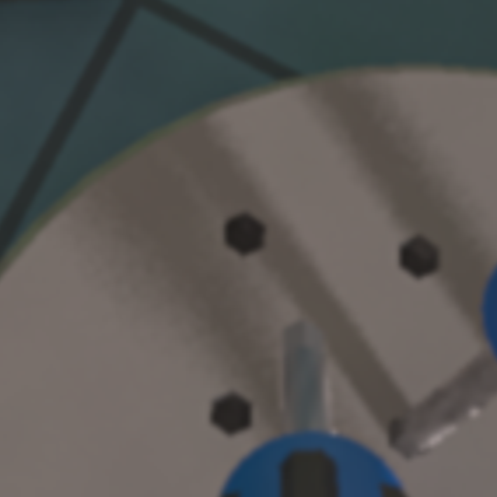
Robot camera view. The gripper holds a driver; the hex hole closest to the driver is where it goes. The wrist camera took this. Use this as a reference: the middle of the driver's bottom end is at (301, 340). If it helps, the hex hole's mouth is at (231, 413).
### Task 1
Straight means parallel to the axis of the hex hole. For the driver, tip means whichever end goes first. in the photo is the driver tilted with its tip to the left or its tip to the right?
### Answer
right
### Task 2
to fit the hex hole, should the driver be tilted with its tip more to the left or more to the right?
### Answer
left
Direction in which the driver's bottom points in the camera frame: [0.11, -0.16, 0.98]
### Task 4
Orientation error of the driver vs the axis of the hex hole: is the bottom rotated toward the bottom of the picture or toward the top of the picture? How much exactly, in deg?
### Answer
Up, 27°
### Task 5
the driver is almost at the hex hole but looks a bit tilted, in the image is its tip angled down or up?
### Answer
its tip is angled up.
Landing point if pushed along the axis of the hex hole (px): (231, 412)
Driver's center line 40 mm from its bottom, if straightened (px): (422, 216)
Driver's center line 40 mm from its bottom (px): (309, 470)
